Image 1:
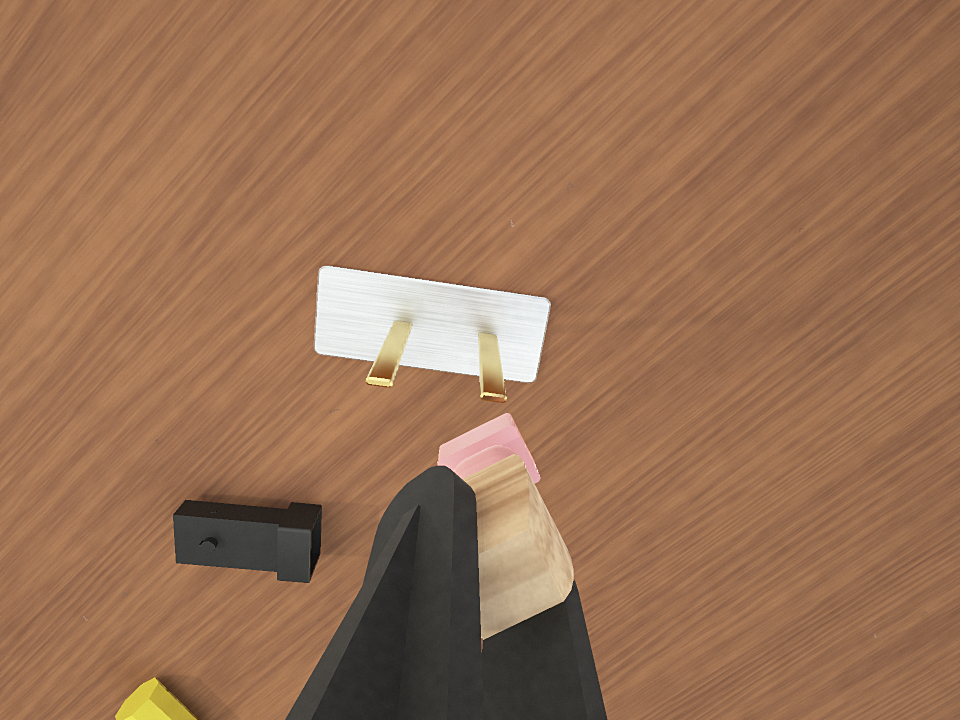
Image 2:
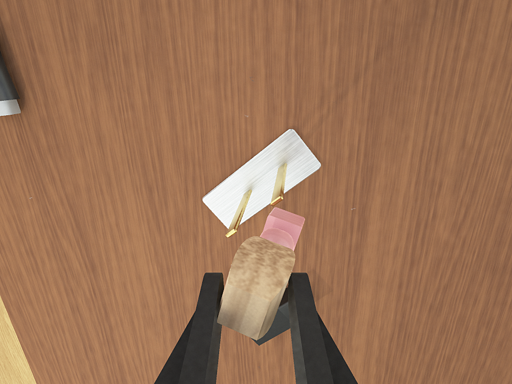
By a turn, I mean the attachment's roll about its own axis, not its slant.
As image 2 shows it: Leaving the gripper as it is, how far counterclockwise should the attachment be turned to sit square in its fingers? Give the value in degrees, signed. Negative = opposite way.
17
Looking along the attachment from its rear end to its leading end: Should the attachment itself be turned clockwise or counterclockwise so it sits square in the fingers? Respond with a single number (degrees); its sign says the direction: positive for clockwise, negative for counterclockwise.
-17
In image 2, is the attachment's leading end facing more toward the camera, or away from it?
away
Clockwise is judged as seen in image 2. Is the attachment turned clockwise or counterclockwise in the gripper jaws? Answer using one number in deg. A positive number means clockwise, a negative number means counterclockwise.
17
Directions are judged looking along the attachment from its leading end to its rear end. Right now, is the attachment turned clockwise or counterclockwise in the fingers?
counterclockwise
